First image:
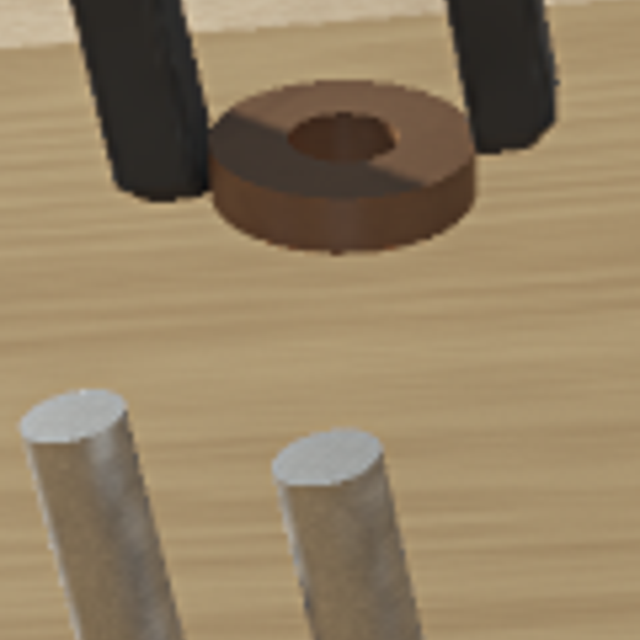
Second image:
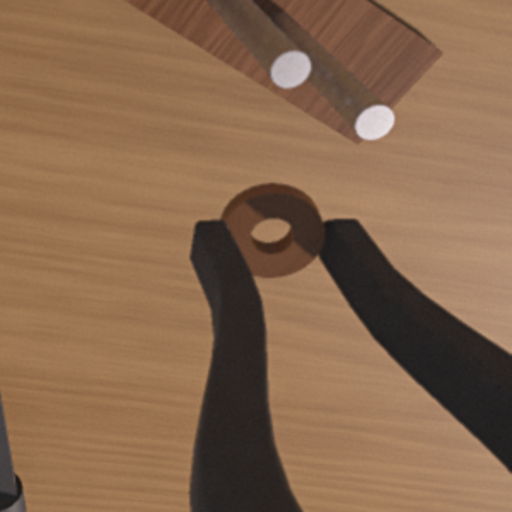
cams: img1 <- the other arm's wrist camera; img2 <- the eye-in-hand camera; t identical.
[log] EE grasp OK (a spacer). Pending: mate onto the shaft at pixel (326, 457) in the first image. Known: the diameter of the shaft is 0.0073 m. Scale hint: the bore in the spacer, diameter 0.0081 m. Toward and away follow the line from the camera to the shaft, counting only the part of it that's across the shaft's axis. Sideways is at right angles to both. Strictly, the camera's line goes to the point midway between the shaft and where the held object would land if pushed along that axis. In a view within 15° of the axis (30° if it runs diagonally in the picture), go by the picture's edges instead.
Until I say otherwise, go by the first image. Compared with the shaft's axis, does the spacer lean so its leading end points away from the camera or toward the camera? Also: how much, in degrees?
Away, 4°

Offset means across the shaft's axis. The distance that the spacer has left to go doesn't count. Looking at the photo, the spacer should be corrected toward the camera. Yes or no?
Yes

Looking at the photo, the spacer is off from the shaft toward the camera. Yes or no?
No
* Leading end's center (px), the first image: (344, 193)
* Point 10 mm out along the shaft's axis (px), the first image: (296, 325)
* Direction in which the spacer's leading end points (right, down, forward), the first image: [-0.06, 0.89, 0.46]
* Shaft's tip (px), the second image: (290, 69)
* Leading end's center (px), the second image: (269, 225)
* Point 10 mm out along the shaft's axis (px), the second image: (310, 91)
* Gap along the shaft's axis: 4.3 mm
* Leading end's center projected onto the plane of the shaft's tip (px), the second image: (262, 213)
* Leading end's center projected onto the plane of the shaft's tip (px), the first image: (355, 245)
